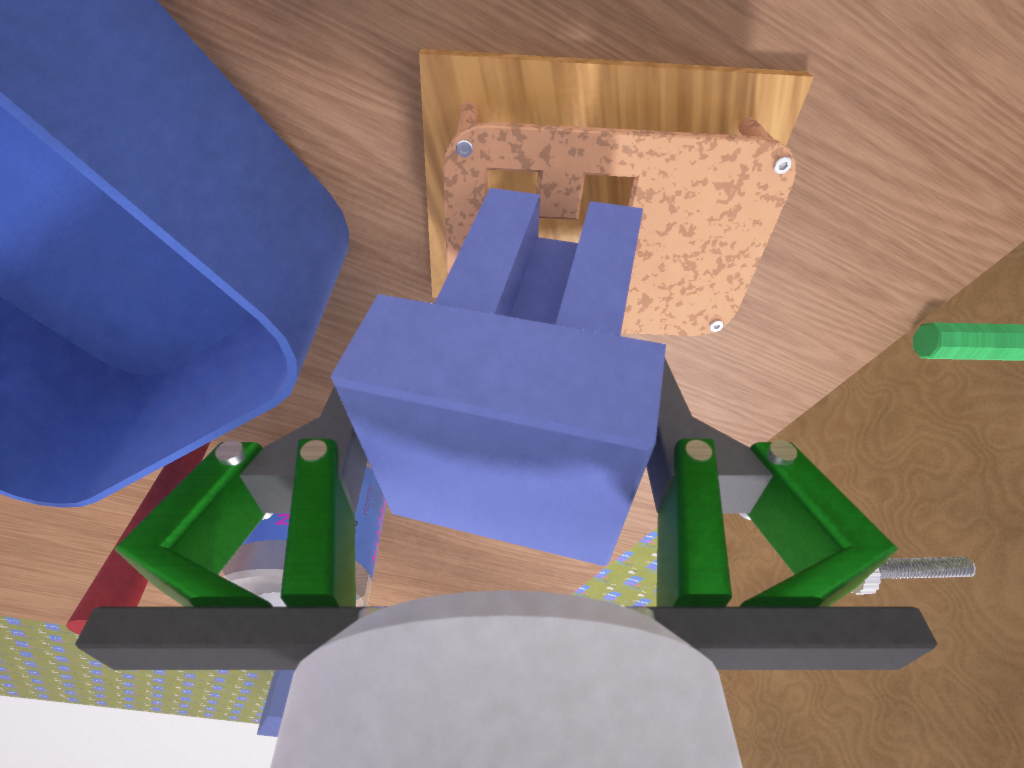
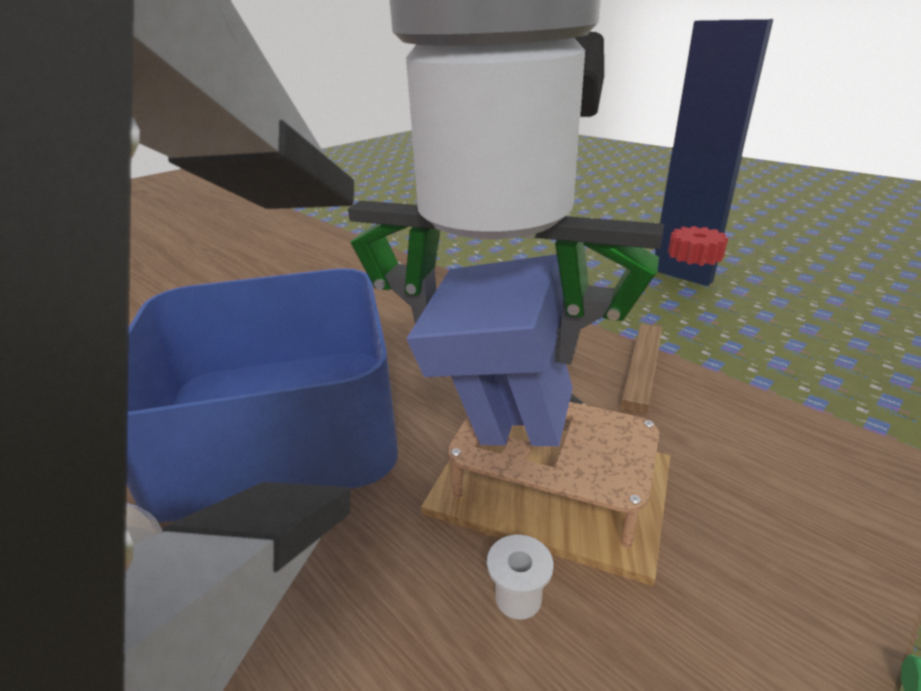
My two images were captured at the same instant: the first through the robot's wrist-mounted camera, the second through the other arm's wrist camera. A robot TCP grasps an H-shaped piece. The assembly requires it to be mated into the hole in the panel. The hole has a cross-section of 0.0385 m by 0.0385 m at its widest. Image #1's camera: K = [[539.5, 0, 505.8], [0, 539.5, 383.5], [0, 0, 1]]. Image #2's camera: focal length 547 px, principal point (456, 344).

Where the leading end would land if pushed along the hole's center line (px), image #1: (558, 241)
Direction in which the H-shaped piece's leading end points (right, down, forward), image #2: [0.32, 0.78, 0.53]
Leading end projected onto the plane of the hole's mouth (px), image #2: (527, 430)
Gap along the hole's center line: 8.4 mm
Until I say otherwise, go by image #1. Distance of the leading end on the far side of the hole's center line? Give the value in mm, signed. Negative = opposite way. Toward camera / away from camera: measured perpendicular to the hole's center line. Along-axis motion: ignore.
0.3
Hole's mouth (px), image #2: (524, 430)
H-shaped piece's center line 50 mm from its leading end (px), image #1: (517, 400)
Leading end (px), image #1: (560, 257)
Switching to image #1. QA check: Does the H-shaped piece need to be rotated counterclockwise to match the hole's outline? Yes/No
No
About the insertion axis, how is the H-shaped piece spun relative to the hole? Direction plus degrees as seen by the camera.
CCW 3.0°
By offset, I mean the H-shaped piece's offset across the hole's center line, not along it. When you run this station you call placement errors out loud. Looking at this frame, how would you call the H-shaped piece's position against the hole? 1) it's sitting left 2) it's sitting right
2
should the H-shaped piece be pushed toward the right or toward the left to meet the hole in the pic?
toward the left
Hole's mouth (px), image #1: (553, 241)
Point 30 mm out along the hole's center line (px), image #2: (526, 380)
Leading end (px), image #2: (527, 417)
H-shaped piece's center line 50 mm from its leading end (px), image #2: (499, 335)
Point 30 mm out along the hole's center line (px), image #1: (561, 303)
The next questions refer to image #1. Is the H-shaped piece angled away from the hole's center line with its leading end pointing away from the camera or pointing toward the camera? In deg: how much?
Toward, 5.5 deg
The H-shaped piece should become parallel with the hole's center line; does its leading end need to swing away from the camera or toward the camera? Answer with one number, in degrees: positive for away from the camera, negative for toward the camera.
5.5
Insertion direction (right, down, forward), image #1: [0.00, -0.70, 0.71]
